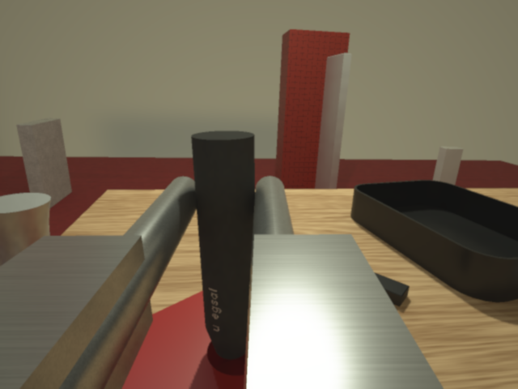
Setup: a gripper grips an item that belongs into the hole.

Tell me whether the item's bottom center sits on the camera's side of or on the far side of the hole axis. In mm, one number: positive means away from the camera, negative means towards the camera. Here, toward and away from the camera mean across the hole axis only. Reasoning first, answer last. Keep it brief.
Bottom at (232, 345), hole at (237, 350)
Gap along the axis ≈ 0.5 mm
Pushed straight in, it lands at (232, 346)
Its miss has a component of 3.5 px away from the camera
Scale that way ≈ 1.6 px/mm
Offset = 3.5 / 1.6 = 2.2 mm
Final answer: 2.2

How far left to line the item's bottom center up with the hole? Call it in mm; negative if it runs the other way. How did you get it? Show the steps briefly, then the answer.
Bottom at (232, 345), hole at (237, 350)
Gap along the axis ≈ 0.5 mm
Pushed straight in, it lands at (232, 346)
Its miss has a component of 5.7 px left
Scale that way ≈ 2.1 px/mm
Offset = 5.7 / 2.1 = 2.7 mm
Final answer: -2.7

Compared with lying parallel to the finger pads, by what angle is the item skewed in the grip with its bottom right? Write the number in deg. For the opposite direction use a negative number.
0

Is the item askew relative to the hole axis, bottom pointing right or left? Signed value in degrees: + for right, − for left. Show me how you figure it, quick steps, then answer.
Bottom at (232, 345)
50 mm back along its center line: (228, 253)
If it were straight, that would be at (232, 253)
The difference has a component of 4.7 px left
At about 2.33 px/mm, that's 4.7 / 2.33 = 2.0 mm
Its top leans asin(2.0 / 50) = 2° that way, so its bottom points right
Final answer: 2
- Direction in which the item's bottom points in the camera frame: [0.00, 0.95, 0.32]
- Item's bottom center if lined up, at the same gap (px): (237, 349)
